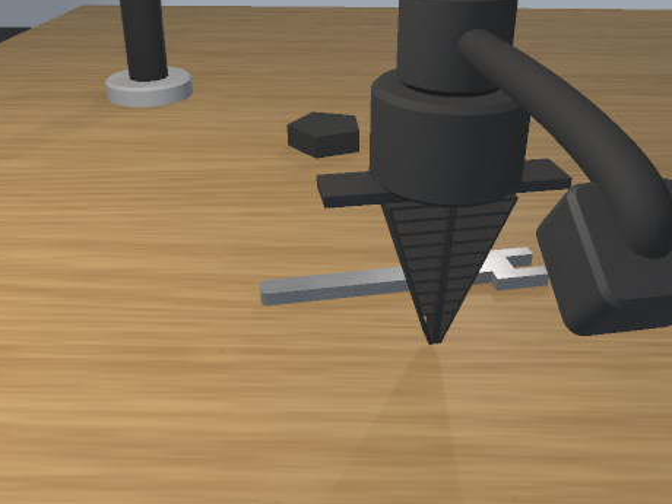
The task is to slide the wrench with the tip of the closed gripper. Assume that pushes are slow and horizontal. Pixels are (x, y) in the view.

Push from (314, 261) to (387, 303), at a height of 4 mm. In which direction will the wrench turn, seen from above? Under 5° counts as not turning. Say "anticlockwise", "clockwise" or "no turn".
anticlockwise
